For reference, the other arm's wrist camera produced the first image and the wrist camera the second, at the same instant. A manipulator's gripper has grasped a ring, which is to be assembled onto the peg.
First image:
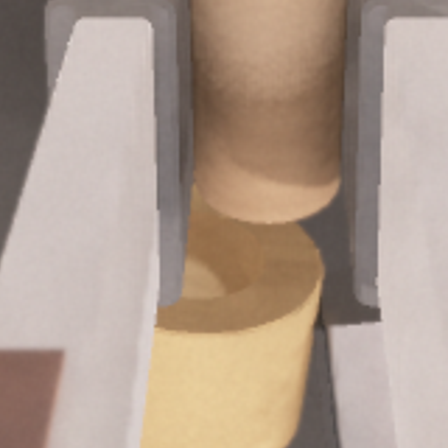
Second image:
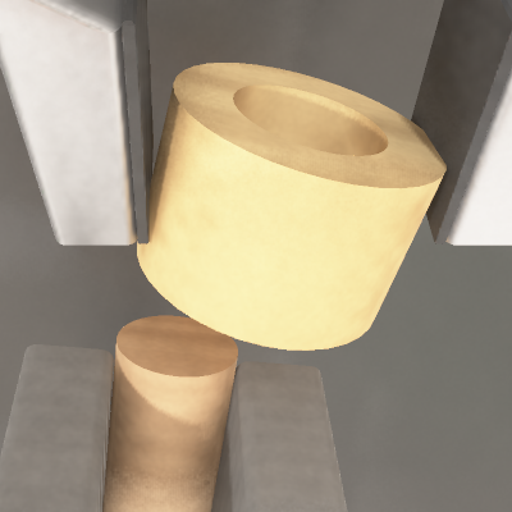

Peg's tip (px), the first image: [267, 174]
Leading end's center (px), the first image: [189, 252]
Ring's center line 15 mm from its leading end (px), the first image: [174, 377]
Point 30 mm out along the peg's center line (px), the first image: [264, 399]
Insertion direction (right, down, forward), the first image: [0.01, -0.81, -0.58]
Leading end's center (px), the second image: [257, 272]
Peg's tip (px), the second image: [177, 344]
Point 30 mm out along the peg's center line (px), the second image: [213, 60]
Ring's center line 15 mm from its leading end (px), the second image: [303, 140]
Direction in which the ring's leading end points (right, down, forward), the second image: [-0.23, 0.78, 0.58]
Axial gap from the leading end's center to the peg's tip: 10 mm
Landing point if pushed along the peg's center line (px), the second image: [243, 350]
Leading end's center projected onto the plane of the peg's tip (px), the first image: [187, 175]

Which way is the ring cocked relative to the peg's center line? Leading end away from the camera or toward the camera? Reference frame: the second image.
Away

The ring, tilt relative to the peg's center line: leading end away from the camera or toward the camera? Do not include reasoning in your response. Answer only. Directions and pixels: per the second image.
Away

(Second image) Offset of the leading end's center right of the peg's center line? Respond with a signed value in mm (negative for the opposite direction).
7

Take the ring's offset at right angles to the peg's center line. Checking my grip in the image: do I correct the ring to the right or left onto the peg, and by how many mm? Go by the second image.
Left, 7 mm

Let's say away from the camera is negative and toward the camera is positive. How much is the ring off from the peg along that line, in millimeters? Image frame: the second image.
-1 mm

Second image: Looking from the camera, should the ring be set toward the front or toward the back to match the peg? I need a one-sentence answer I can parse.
It should be set toward the front.
